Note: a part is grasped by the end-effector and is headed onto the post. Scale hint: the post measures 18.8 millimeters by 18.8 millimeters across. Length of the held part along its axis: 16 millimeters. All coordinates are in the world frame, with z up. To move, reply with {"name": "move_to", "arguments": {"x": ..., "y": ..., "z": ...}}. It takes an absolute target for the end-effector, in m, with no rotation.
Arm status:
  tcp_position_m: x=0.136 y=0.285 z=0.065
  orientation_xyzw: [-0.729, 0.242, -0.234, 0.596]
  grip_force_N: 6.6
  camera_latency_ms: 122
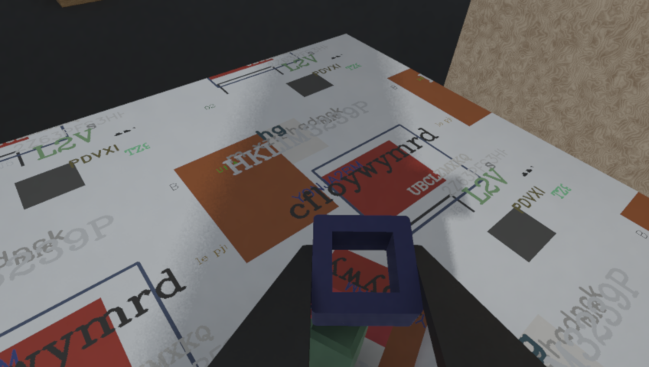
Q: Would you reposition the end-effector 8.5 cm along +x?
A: {"name": "move_to", "arguments": {"x": 0.221, "y": 0.285, "z": 0.065}}

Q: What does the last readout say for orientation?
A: [-0.729, 0.242, -0.234, 0.596]
